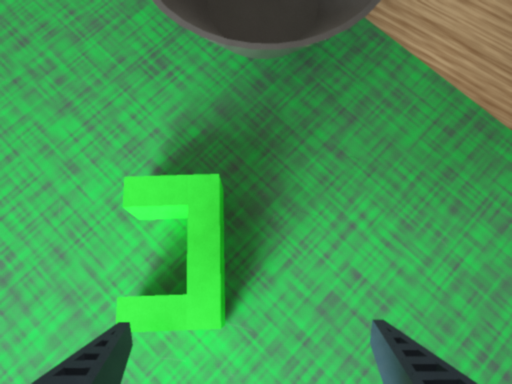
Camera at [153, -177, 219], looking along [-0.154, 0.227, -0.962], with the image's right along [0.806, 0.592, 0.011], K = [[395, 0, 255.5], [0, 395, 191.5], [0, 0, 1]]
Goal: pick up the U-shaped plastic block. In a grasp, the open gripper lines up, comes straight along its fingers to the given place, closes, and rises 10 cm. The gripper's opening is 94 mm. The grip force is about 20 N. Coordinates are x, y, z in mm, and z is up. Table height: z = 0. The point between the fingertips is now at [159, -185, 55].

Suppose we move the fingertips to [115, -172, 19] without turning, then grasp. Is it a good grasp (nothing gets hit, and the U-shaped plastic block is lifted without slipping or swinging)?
Yes

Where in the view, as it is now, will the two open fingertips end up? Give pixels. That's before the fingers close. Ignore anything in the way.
[102, 251] and [290, 249]

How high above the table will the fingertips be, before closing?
19 mm
